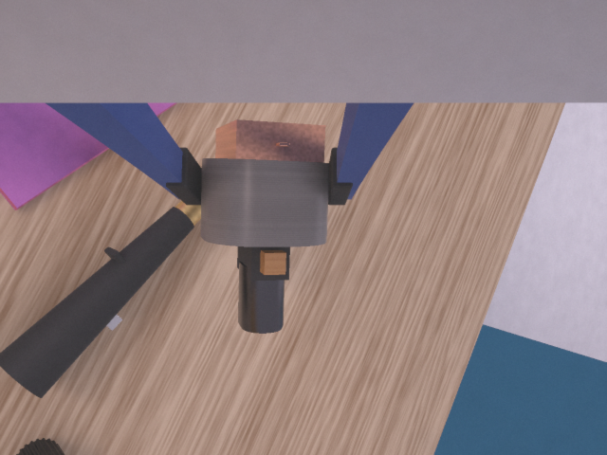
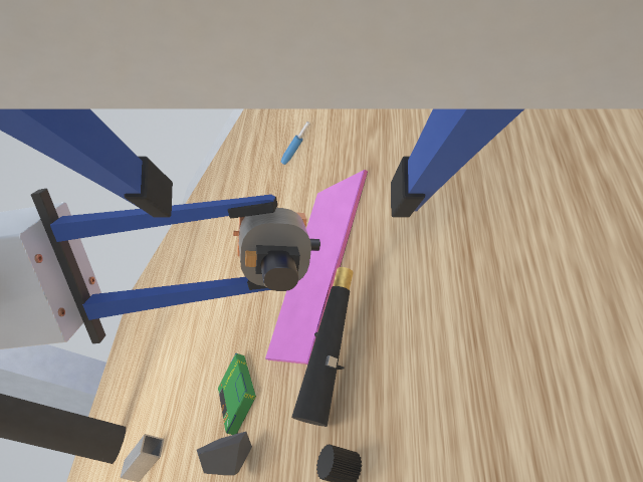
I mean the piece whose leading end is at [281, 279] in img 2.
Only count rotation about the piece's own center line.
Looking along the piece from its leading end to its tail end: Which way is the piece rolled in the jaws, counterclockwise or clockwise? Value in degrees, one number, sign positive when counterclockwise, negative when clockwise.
-17

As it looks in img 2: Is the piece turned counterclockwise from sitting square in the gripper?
No

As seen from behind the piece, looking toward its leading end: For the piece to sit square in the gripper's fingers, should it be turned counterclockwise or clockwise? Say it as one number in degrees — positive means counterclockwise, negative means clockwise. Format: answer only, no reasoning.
-17
